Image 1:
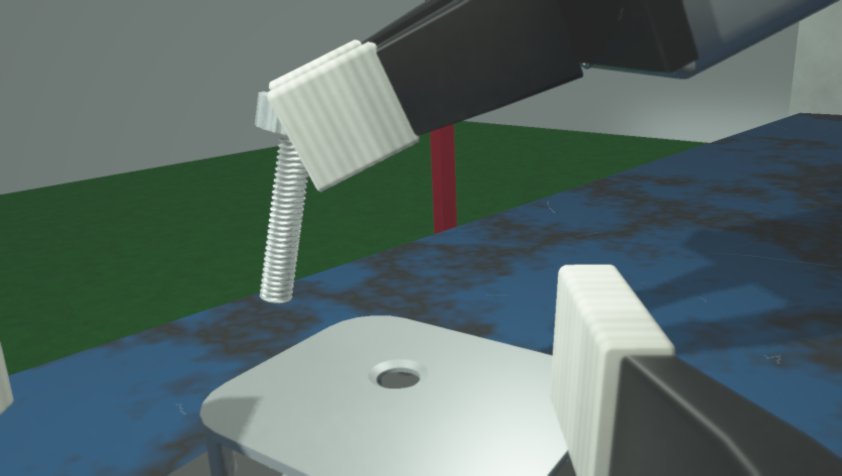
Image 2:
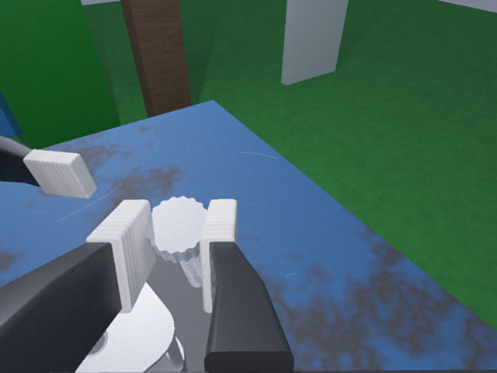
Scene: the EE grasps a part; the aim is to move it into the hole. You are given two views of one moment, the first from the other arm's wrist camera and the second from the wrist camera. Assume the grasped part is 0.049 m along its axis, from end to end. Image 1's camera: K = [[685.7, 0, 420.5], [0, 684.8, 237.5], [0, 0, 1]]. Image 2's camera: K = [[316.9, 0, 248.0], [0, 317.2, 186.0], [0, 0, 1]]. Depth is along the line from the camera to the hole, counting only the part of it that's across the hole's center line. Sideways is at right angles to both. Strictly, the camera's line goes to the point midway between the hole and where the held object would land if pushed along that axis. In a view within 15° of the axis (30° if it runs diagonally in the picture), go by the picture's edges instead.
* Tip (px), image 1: (275, 298)
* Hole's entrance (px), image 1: (398, 373)
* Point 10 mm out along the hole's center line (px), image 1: (395, 328)
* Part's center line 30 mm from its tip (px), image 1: (291, 179)
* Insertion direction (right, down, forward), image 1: [0.04, 0.95, 0.30]
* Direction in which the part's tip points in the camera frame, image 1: [-0.18, 0.95, 0.26]
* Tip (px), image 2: (198, 278)
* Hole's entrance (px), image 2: (91, 341)
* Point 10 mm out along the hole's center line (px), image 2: (82, 330)
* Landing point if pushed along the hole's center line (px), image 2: (199, 284)
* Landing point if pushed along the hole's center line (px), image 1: (277, 314)

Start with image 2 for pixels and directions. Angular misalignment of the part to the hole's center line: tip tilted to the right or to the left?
Right

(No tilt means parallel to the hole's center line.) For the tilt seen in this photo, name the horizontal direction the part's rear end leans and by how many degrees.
Left, 7°

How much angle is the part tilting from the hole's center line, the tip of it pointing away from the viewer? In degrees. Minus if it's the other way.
11

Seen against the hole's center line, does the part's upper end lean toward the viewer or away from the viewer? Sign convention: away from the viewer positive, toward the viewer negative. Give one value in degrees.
-11

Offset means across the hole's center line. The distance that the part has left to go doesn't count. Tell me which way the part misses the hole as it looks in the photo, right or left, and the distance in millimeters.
Right, 44.9 millimeters

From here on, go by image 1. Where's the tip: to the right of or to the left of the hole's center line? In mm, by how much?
Left, 25.2 mm

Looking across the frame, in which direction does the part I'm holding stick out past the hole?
To the left.
